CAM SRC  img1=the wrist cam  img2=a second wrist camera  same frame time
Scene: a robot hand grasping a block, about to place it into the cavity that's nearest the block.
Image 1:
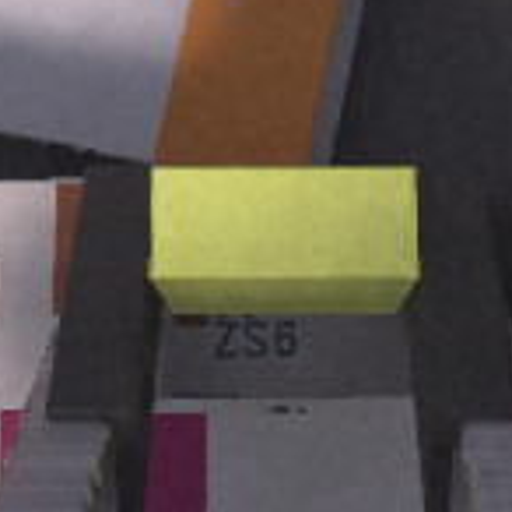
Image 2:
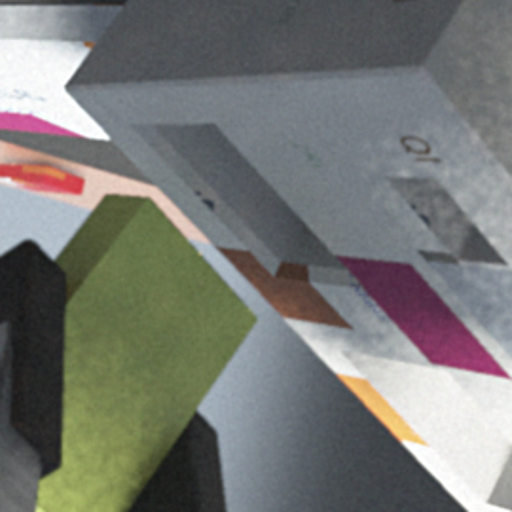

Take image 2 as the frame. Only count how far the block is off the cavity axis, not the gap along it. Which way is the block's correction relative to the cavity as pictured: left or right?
Right
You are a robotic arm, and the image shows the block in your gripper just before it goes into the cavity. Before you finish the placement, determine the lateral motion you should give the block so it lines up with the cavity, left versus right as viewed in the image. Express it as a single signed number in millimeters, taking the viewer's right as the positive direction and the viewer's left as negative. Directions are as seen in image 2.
+3.4 mm
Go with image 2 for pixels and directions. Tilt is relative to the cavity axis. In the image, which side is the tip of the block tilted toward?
Right
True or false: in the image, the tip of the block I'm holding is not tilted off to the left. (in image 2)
True
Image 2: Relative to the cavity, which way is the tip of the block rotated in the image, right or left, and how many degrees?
Right, 2 degrees
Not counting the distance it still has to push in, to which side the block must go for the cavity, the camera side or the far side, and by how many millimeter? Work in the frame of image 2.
To the camera side, 5.0 mm.
